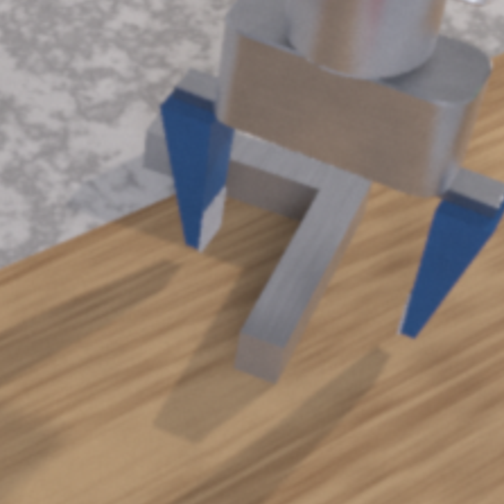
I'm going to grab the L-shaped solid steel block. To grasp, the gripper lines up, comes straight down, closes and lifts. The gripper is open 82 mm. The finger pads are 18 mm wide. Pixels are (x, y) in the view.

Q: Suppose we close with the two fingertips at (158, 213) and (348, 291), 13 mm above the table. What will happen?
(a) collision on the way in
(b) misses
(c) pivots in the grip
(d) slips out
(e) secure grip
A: e
